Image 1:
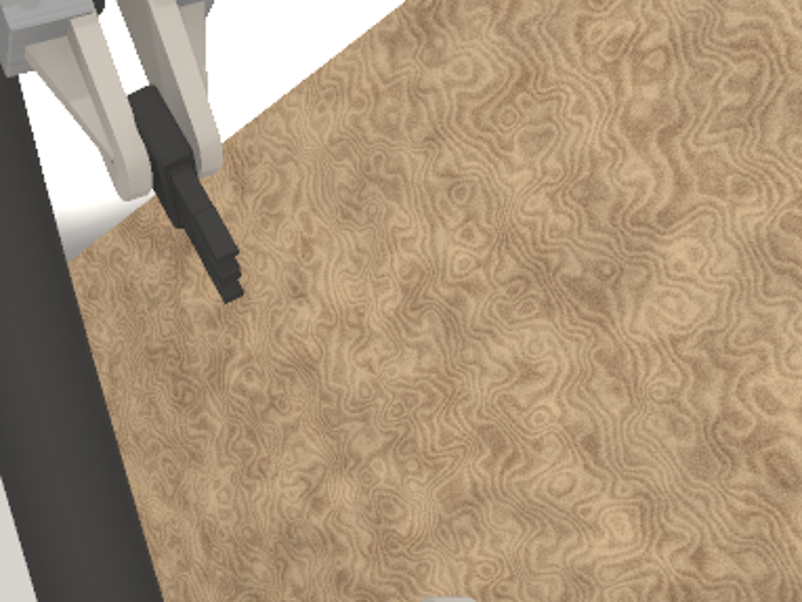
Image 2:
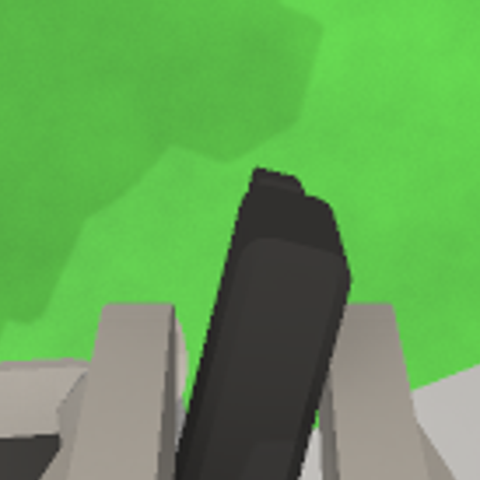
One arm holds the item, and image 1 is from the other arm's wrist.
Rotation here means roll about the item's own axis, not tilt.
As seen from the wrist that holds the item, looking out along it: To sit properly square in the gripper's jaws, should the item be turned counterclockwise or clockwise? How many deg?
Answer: 14.2° counterclockwise
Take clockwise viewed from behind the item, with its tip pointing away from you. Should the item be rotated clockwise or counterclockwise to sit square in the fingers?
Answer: Counterclockwise
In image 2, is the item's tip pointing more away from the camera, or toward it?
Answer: Away
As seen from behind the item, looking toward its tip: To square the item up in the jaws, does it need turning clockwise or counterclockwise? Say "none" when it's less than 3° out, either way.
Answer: Counterclockwise
